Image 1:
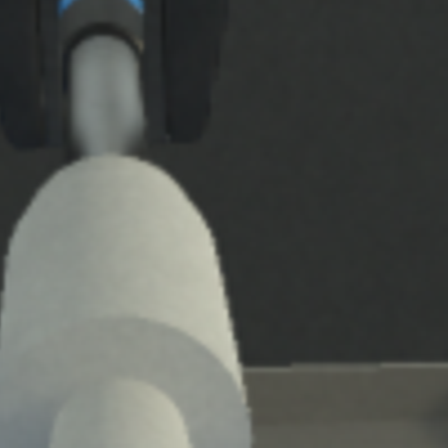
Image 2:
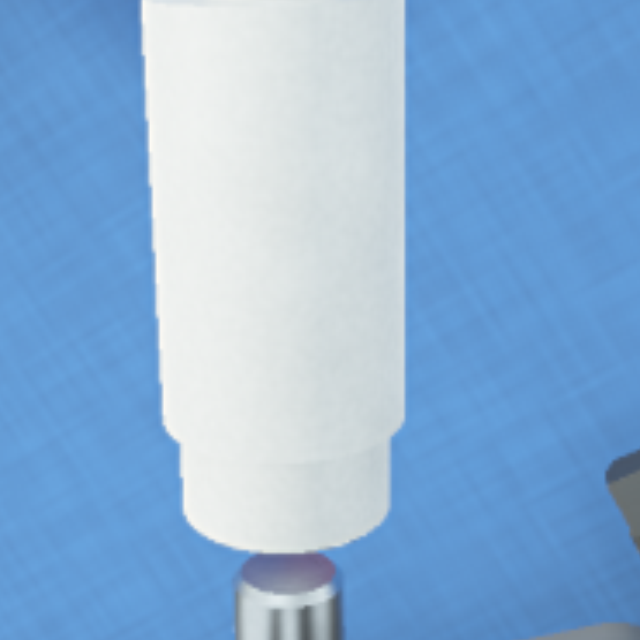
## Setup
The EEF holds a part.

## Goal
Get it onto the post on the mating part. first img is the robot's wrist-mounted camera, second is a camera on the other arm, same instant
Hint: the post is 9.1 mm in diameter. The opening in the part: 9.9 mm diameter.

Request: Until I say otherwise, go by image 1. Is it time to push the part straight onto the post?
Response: Yes. It's lined up and straight, so guide it straight on.
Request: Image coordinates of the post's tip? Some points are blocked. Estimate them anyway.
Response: (109, 217)
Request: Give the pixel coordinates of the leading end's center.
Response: (110, 238)
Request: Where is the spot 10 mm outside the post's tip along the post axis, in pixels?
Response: (111, 254)
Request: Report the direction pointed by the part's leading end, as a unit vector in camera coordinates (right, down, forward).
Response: [0.01, -0.12, 0.99]
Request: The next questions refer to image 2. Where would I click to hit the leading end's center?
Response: (286, 505)
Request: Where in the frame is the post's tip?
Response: (288, 570)
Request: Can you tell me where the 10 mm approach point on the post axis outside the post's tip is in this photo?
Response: (285, 457)
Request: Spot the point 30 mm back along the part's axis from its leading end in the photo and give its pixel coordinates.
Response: (276, 136)
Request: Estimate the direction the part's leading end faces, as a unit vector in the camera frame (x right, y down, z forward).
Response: [0.03, 0.96, 0.28]
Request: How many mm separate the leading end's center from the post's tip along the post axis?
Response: 5.8 mm
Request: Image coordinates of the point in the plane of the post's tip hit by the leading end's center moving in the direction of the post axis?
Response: (288, 570)
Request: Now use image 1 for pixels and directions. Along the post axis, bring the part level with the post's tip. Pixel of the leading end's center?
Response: (109, 217)
